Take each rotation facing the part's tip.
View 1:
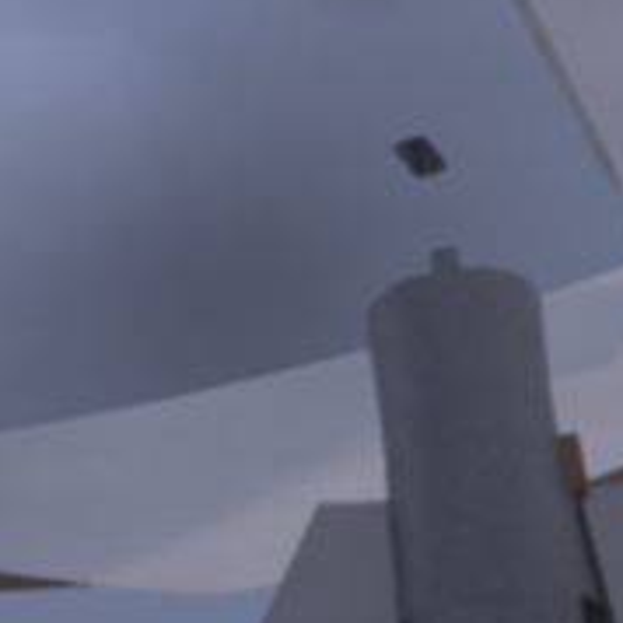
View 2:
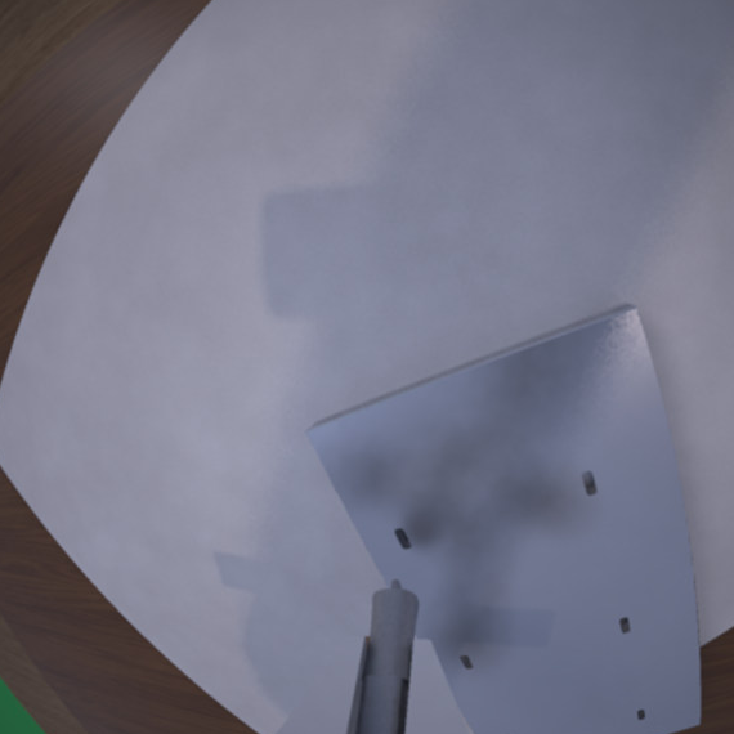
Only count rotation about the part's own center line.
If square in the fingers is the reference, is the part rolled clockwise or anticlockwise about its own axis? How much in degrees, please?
clockwise, 10°
